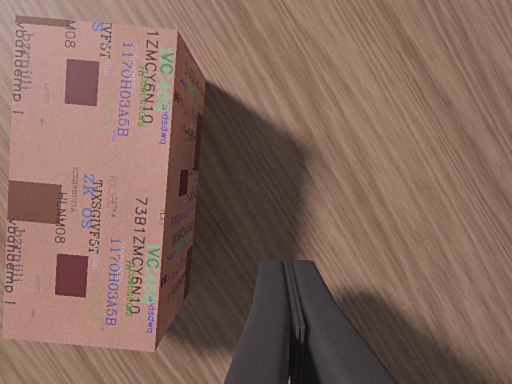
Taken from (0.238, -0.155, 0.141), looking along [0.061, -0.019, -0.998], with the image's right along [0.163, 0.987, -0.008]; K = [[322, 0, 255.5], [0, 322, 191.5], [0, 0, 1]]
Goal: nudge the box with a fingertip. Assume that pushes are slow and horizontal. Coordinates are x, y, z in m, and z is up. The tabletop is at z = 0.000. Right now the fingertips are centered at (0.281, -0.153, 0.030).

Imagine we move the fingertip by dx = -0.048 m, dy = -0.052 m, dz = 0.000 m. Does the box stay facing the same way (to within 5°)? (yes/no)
yes

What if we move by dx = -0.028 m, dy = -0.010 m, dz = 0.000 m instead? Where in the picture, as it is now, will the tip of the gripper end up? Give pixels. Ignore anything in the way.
(244, 218)
